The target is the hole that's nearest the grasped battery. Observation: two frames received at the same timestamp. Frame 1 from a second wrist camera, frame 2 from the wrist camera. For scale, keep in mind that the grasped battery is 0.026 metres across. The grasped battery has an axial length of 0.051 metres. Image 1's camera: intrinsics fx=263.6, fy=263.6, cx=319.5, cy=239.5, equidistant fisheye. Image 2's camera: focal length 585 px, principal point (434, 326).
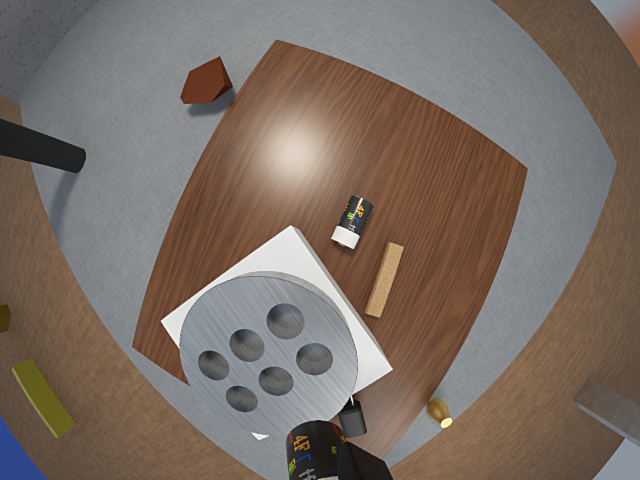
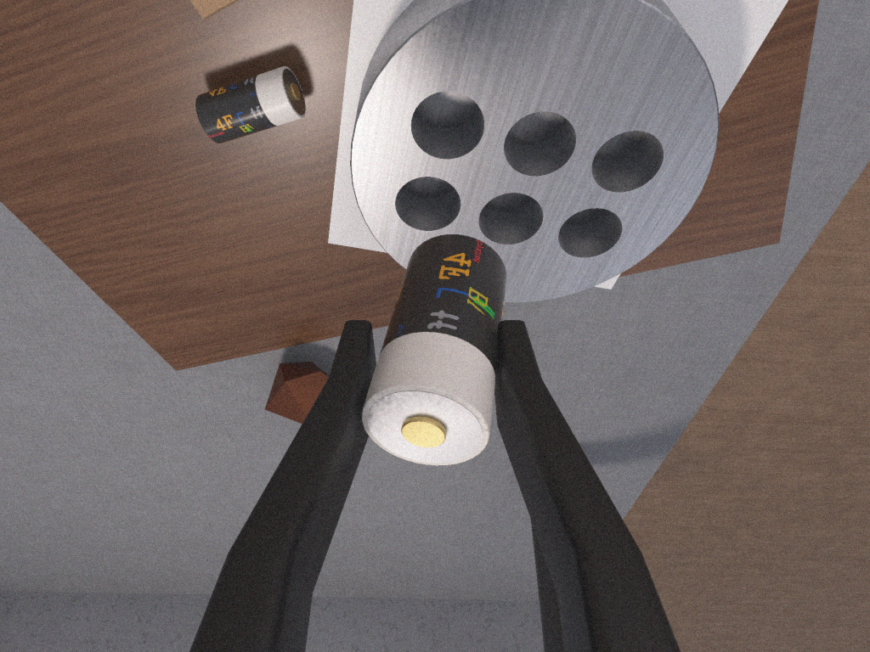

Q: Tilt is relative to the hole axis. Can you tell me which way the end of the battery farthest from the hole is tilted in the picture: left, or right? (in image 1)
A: Right

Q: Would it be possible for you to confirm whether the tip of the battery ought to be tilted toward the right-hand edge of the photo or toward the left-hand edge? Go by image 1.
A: It ought to be tilted toward the right-hand edge.

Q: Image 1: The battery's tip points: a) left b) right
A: a

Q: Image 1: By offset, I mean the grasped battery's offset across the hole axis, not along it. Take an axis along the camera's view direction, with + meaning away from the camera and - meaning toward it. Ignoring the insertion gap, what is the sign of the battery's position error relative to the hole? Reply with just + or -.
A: +

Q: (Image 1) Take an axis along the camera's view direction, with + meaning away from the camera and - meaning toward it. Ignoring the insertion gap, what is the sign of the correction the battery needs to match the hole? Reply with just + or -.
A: -

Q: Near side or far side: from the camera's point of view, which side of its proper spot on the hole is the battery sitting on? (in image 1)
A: Far side

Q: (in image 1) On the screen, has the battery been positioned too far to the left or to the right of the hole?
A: It has been positioned too far to the right.

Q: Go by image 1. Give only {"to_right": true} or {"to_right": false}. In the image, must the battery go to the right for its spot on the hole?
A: {"to_right": false}

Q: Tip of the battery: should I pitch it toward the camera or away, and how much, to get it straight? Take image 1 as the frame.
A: Toward, 4°

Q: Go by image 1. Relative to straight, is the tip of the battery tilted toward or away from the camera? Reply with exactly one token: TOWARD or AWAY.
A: AWAY

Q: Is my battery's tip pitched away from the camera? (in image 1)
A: Yes.
